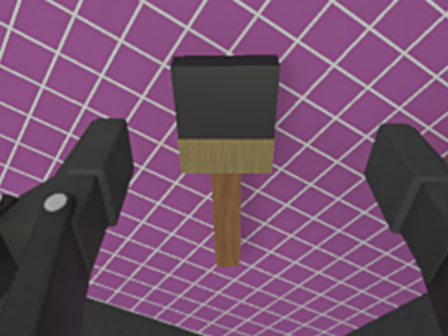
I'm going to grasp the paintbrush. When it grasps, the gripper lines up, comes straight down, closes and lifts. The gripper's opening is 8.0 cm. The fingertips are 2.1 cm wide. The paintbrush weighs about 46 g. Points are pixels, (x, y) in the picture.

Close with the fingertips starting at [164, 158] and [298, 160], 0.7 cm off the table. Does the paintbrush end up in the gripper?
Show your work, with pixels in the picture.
Way in: clear.
The fingers overlap it by 0.6 cm from their tips.
Width at the pads: 5.2 cm
Once gripped, the pads press on it head-on.
Weight: about 46 g
Center of mass: [226, 159], 0.0 cm horizontally from the middle of where it's gripped
The pads can hold that.
Answer: Yes
